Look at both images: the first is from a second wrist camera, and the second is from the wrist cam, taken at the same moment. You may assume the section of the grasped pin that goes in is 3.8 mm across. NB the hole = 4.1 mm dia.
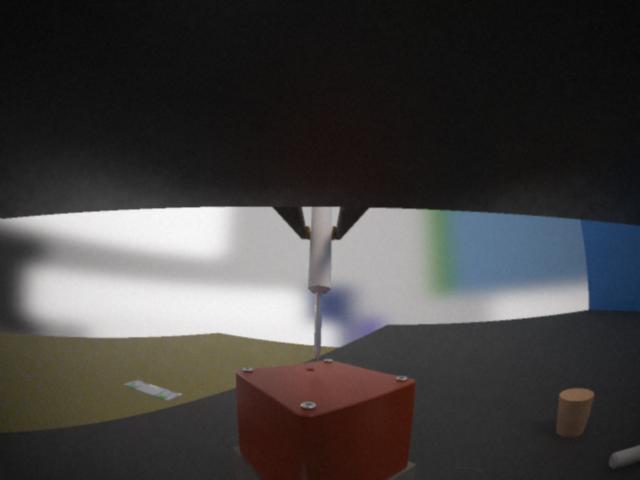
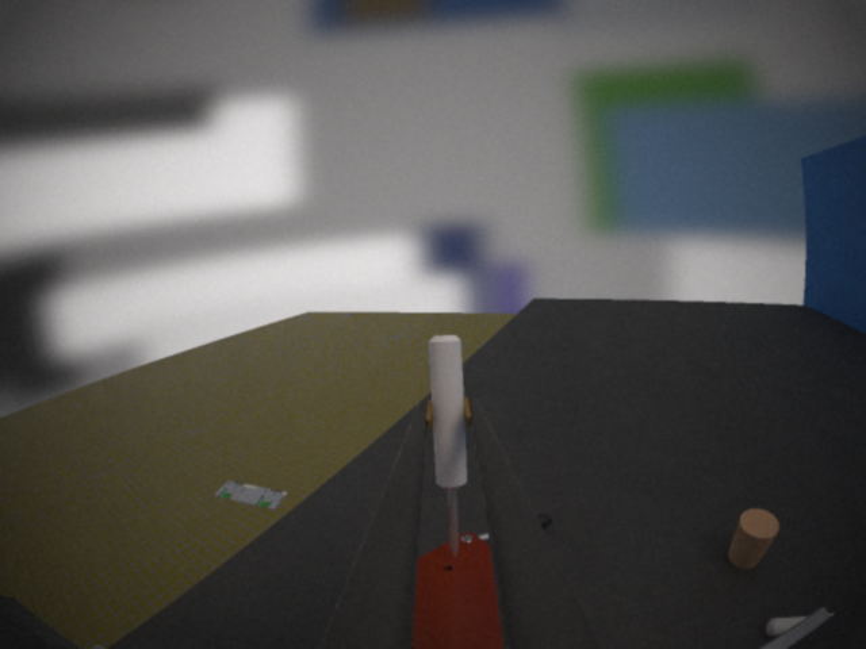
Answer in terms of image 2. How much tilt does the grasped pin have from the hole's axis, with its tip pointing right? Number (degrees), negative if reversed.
-1
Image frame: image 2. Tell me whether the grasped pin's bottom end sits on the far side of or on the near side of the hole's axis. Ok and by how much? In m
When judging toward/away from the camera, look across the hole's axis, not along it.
0.0025 m to the far side
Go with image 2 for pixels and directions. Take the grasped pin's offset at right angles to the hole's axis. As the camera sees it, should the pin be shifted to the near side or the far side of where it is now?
the near side
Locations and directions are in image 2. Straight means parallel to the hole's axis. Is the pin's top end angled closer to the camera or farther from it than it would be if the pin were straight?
It's angled farther from the camera.
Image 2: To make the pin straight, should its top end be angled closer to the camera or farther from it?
It should be angled closer to the camera.
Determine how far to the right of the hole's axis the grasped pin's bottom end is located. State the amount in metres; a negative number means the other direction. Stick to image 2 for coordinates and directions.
0.0033
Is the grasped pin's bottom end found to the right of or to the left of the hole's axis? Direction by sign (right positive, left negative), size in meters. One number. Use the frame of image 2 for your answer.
0.0033
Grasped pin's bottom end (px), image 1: (317, 360)
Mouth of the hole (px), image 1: (310, 369)
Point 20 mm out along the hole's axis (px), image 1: (310, 330)
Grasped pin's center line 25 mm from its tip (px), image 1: (318, 313)
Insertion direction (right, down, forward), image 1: [-0.01, 0.98, -0.21]
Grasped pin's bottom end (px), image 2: (454, 557)
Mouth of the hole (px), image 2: (448, 567)
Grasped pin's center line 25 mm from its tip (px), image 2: (452, 509)
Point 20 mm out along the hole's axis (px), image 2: (445, 537)
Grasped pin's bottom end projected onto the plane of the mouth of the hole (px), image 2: (455, 562)
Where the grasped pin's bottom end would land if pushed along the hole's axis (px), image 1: (316, 368)
